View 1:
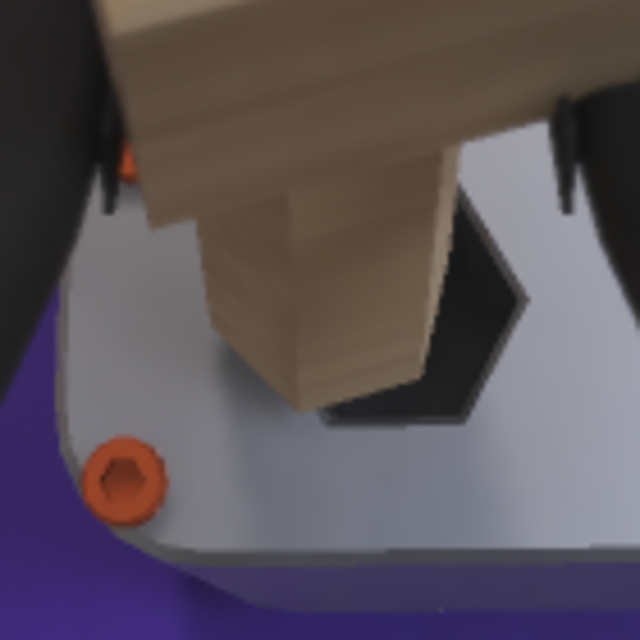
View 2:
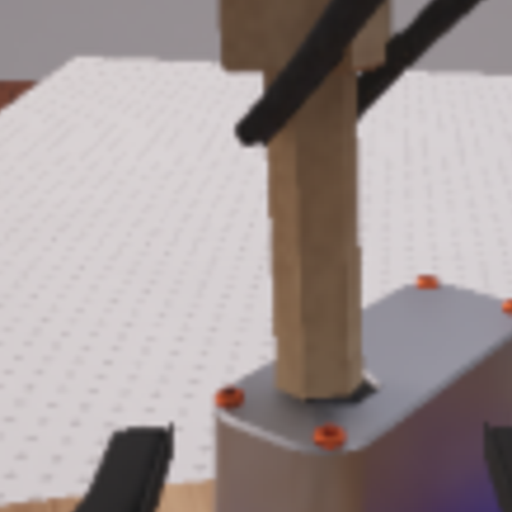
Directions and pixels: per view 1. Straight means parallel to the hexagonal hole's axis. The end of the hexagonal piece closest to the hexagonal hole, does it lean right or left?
It leans left.
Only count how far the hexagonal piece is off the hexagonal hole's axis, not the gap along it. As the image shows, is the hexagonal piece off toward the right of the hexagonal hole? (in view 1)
No
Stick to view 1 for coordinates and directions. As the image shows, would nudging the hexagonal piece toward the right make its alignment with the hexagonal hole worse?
No
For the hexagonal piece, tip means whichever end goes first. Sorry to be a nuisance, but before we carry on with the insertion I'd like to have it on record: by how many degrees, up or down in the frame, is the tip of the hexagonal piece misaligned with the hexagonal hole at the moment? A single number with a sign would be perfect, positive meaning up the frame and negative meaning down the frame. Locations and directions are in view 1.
-7°
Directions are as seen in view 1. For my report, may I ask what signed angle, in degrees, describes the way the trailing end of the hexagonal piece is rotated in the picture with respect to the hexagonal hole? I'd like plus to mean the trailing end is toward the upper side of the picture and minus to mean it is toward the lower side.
+7°
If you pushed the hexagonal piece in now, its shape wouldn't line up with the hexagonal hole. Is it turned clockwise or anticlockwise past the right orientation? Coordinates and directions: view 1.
It's turned anticlockwise past it.
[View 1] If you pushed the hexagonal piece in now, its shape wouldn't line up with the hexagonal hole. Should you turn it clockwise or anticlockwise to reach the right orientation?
Turn it clockwise.
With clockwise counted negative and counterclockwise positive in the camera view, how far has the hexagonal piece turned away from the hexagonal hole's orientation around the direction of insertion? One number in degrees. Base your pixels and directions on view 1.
+16°
